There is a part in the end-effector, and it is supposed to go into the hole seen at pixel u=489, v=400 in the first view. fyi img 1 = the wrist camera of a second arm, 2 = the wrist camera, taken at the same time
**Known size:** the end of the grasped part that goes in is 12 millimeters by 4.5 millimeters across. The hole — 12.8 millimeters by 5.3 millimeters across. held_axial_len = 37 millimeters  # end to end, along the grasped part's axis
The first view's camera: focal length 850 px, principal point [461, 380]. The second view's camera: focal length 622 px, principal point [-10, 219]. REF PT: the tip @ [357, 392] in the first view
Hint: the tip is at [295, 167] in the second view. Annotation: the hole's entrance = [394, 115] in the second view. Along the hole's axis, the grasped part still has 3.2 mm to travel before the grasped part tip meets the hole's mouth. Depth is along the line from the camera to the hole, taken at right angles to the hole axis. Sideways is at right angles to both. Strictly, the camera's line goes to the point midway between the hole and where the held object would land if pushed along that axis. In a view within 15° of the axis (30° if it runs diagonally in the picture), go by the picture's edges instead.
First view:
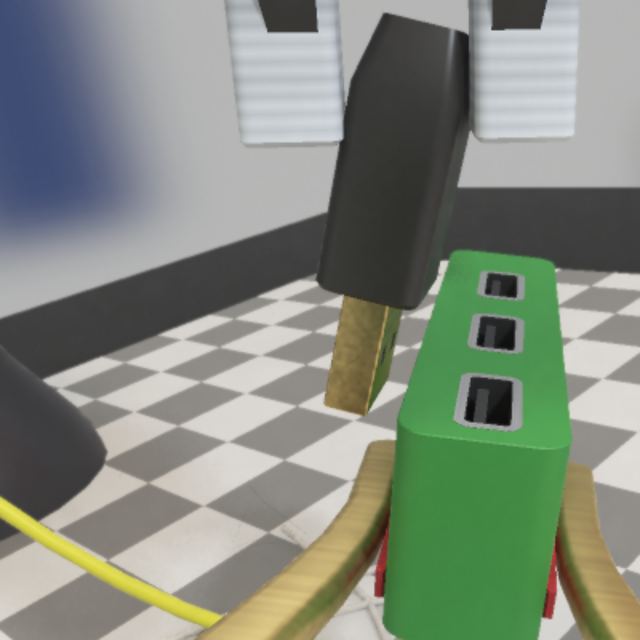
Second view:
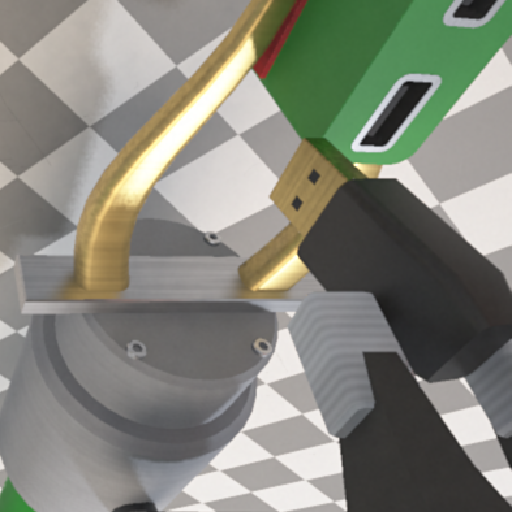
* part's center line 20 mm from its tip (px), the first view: [394, 206]
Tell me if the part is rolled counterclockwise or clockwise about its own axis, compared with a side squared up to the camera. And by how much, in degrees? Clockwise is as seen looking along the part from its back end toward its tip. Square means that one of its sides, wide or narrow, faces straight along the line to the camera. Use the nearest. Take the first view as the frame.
8.6 degrees clockwise
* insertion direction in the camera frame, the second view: [-0.11, -0.72, 0.68]
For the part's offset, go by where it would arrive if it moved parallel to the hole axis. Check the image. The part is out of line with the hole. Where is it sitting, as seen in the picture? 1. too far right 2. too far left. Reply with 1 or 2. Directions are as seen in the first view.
2
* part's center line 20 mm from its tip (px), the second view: [379, 255]
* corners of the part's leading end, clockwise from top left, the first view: [349, 370], [388, 380], [365, 417], [322, 406]
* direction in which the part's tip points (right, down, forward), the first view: [-0.22, 0.92, 0.33]
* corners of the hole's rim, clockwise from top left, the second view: [404, 80], [434, 82], [385, 146], [357, 145]
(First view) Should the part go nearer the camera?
No
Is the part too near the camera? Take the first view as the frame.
Yes
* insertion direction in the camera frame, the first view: [-0.10, 0.91, 0.40]
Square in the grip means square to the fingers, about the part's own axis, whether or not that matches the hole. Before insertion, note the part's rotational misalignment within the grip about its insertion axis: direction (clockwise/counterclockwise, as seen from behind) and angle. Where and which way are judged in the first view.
Clockwise, 10.0°
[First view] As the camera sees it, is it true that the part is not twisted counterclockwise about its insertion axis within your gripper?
Yes
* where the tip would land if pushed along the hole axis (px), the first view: [355, 419]
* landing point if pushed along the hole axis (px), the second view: [287, 154]
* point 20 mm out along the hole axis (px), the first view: [510, 232]
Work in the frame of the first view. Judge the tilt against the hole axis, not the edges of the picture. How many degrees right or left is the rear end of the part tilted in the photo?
7.5° right.
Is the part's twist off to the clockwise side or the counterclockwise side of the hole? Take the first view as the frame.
clockwise
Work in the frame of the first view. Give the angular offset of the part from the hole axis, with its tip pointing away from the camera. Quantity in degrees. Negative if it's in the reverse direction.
-3.9
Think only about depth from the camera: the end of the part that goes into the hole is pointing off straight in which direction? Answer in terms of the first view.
Toward the camera
